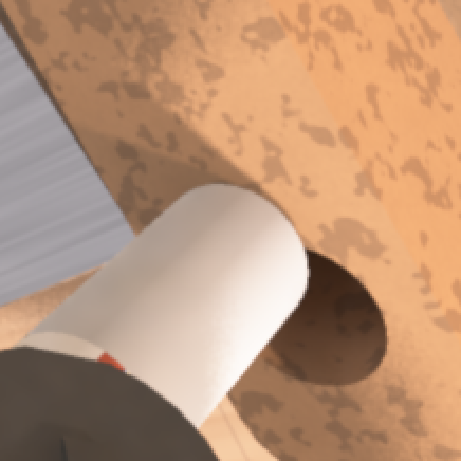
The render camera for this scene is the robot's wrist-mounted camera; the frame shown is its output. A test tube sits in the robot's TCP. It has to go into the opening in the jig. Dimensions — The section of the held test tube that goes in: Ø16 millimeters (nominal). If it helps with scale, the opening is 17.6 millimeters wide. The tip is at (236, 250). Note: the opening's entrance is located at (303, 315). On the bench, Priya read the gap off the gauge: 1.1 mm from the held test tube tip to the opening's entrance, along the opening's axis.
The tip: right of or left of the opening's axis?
Left

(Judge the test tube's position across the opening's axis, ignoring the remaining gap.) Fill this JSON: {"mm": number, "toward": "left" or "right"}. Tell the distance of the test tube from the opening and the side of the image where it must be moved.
{"mm": 9.1, "toward": "right"}

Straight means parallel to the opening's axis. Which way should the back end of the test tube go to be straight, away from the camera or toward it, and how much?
Away from the camera, 7 degrees.

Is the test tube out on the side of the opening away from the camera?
No

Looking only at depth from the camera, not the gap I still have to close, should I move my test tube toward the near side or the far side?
Toward the far side.
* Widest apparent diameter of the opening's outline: 178 px
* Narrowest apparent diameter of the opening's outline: 121 px
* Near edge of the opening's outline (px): (340, 264)
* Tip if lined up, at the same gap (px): (299, 321)
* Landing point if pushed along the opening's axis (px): (240, 245)
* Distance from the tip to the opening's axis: 9.7 mm
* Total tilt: 8 degrees
